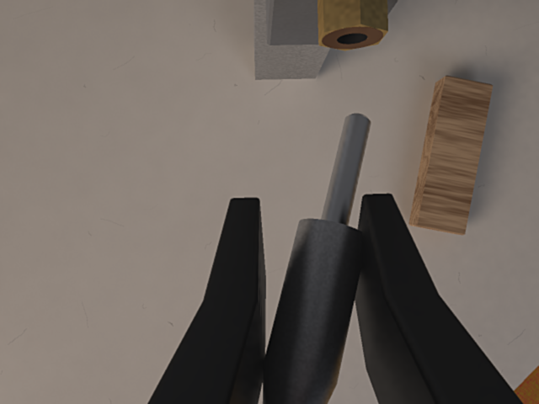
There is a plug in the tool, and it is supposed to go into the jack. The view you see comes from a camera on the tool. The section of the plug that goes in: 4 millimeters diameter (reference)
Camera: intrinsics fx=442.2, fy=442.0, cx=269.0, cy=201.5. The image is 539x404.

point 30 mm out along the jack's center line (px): [357, 233]
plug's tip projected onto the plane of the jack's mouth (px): [356, 36]
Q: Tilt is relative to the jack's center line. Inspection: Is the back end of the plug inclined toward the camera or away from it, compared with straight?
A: The back end is inclined 18° toward the camera.
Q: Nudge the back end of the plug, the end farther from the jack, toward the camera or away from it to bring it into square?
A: Away from it
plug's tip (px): [358, 117]
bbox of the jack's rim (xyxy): [336, 32, 367, 44]
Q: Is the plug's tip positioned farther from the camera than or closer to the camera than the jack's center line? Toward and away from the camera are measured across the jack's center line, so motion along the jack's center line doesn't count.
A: closer
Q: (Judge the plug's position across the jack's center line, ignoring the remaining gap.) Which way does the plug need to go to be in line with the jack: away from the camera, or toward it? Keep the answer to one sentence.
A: It needs to go away from the camera.
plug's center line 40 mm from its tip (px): [295, 391]
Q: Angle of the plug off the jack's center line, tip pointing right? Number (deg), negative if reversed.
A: 13
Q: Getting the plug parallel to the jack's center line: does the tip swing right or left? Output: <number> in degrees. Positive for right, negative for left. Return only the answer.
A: -13
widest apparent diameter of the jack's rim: 31 px
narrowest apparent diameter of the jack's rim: 11 px
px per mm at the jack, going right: 6.6
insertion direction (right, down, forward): [-0.03, -1.00, 0.00]
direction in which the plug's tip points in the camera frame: [0.26, -0.93, 0.25]
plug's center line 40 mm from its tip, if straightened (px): [366, 380]
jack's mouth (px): [352, 38]
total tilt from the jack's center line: 22°
